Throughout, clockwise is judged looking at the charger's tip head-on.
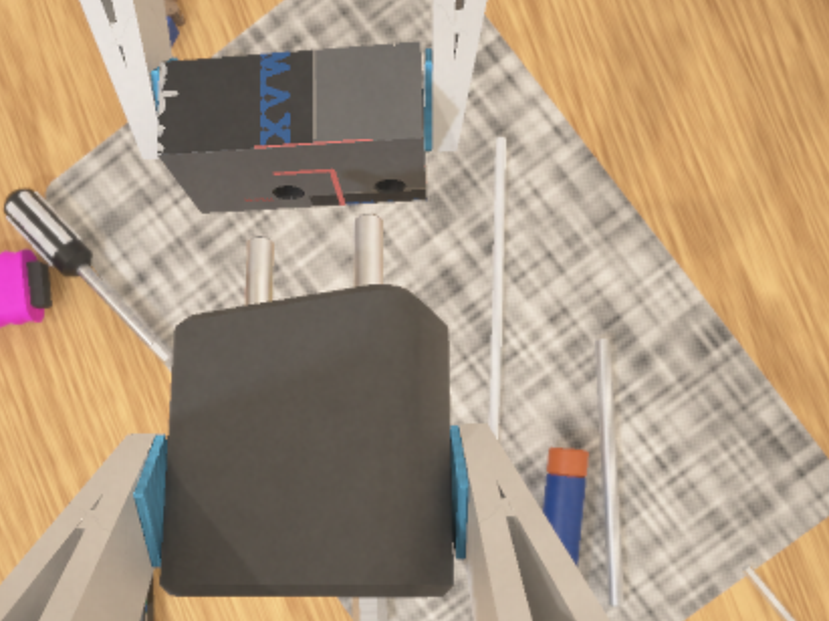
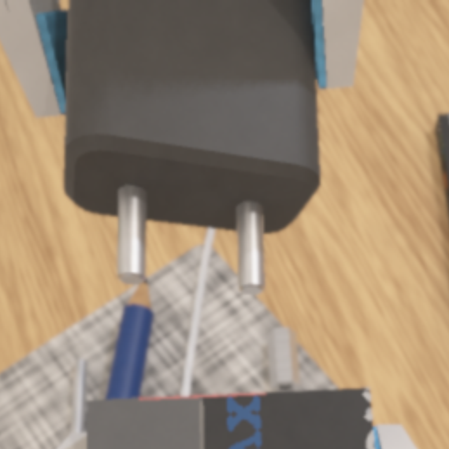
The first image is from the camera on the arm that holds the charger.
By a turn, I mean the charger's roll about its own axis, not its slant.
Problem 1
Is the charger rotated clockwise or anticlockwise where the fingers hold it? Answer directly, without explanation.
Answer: Clockwise
